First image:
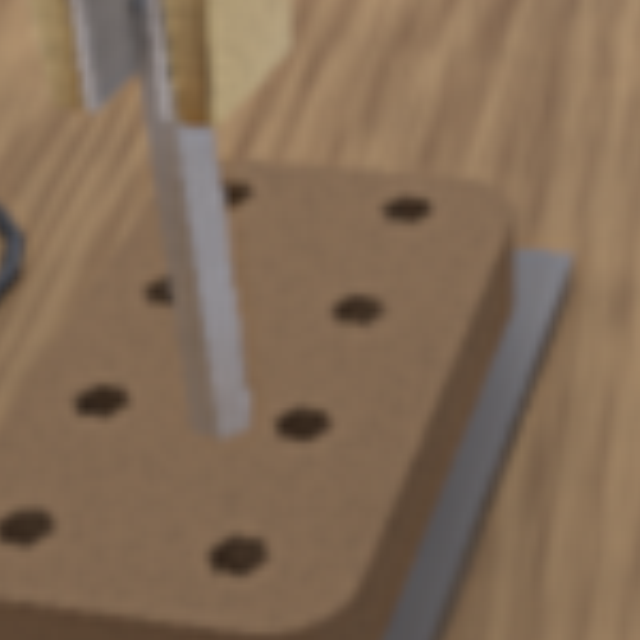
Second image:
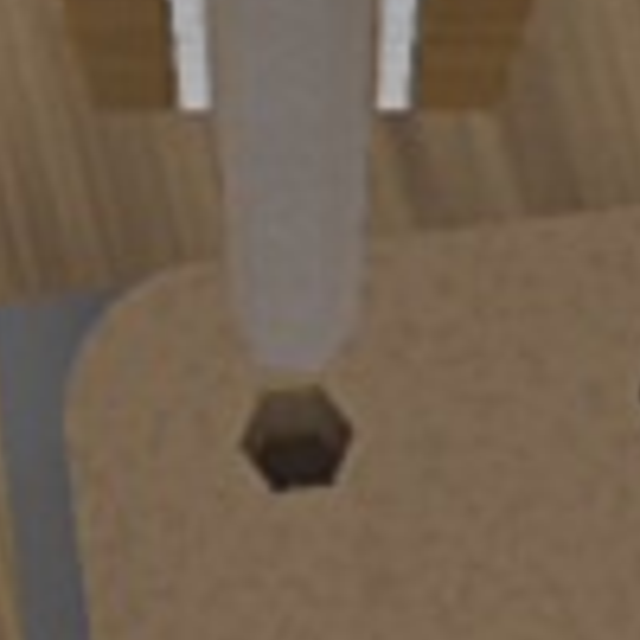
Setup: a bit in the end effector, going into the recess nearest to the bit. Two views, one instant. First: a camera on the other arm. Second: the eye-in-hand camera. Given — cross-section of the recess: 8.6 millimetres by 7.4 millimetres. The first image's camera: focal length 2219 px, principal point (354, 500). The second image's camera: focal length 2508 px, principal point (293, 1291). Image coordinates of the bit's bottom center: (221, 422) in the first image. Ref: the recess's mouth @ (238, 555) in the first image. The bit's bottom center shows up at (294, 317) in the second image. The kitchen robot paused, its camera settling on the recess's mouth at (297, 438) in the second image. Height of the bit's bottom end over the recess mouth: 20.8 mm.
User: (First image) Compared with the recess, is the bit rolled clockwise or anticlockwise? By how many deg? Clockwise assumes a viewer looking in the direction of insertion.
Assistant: 12.4° clockwise
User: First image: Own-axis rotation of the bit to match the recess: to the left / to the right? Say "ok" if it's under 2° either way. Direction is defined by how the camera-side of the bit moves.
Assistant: Right
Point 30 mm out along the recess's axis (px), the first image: (212, 359)
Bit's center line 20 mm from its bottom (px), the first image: (202, 282)
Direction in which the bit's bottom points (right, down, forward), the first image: [0.07, 0.77, 0.63]
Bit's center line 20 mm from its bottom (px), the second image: (293, 164)
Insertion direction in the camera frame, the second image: [0.00, 0.03, 1.00]
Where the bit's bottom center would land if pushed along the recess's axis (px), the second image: (295, 438)
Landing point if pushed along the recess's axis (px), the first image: (239, 555)
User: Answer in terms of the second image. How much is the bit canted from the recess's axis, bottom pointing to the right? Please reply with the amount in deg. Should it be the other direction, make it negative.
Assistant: 0.1
